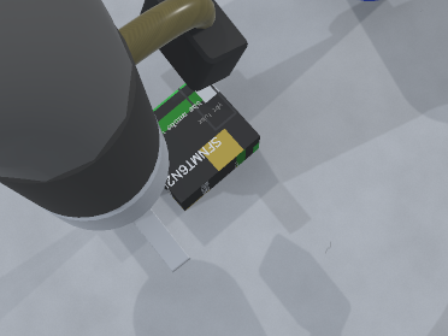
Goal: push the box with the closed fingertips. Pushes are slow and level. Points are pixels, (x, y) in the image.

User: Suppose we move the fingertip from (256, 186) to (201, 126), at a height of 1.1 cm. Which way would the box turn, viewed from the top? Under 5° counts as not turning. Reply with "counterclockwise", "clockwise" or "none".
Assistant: counterclockwise
